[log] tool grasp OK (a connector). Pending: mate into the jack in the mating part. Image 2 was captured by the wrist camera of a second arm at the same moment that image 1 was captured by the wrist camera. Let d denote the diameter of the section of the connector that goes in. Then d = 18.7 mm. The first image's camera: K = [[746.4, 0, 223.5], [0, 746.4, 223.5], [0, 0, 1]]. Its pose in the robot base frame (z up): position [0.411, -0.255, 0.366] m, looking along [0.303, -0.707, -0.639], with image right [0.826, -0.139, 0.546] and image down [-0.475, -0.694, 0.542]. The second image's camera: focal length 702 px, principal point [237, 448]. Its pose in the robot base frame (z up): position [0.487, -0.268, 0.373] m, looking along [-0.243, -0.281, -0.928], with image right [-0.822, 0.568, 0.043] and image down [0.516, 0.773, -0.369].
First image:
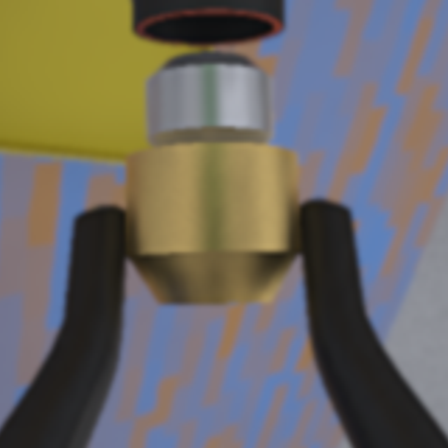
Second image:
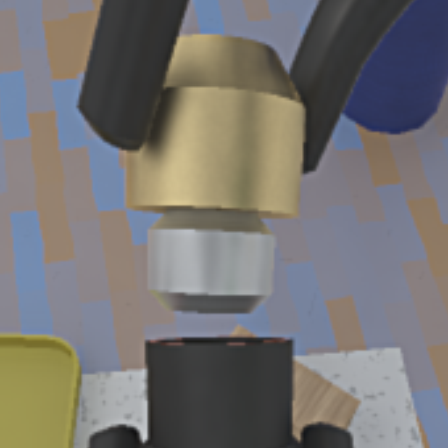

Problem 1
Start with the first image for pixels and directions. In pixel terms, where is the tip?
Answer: [208, 64]
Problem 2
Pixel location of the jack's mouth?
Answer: [209, 29]
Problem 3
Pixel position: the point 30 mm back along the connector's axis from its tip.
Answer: [214, 268]
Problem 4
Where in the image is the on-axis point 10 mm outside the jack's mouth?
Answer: [211, 99]
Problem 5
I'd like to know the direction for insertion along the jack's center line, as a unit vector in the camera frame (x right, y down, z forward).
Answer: [-0.03, -1.00, -0.01]
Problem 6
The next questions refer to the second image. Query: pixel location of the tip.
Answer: [209, 310]
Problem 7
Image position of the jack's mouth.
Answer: [219, 340]
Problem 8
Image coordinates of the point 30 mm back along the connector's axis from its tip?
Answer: [216, 92]
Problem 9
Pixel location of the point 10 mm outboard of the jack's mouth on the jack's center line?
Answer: [218, 271]
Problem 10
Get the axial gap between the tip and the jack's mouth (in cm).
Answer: 0.44 cm
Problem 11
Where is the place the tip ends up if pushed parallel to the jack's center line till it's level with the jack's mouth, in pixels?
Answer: [209, 339]
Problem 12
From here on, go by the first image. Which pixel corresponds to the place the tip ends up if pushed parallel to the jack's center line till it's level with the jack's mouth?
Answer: [207, 34]
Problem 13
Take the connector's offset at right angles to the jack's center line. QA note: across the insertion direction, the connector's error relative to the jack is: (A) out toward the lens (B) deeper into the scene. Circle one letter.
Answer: B
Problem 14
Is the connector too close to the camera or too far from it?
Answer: Too far
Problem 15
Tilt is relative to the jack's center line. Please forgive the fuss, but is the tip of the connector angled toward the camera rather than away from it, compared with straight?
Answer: No
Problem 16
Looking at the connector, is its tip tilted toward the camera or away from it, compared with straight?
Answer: away
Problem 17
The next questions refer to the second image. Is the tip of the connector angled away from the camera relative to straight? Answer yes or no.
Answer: yes
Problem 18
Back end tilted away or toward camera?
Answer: toward
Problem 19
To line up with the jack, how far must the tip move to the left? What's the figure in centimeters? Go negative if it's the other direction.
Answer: -0.15
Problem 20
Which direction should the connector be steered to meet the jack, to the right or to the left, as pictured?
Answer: It should be steered to the right.
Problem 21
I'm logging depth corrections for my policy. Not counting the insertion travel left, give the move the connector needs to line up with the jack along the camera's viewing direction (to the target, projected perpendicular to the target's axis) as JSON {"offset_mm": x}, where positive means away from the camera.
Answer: {"offset_mm": -2.1}
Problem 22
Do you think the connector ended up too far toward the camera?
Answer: No
